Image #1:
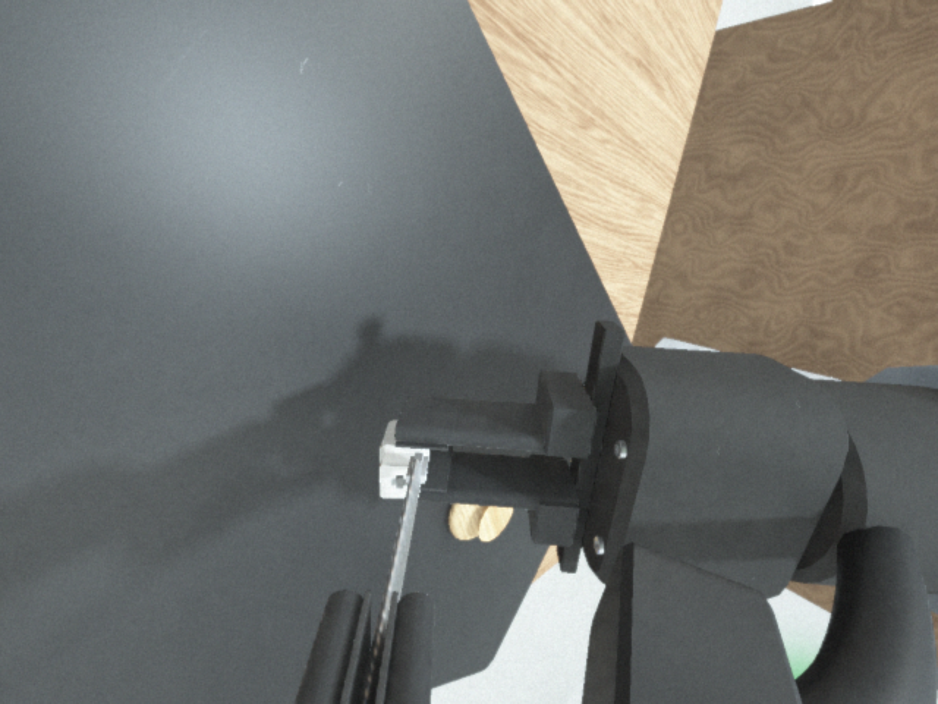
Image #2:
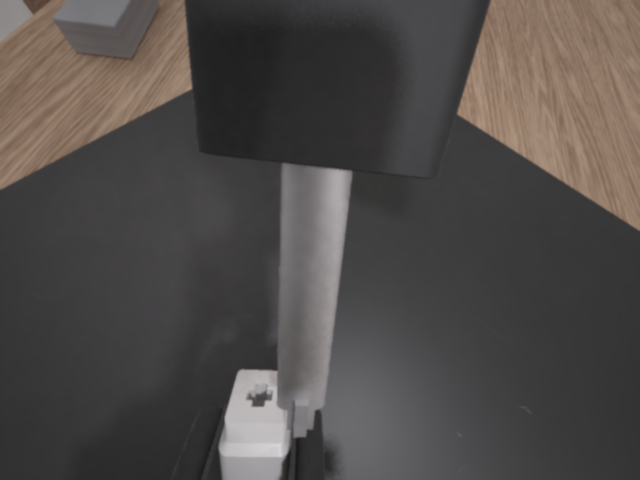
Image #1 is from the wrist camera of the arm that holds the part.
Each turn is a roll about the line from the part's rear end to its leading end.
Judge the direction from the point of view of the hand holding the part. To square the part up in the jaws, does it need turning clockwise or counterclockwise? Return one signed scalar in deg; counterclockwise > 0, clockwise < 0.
-4.7

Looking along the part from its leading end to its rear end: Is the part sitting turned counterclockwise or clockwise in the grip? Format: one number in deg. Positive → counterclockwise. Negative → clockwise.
-4.7
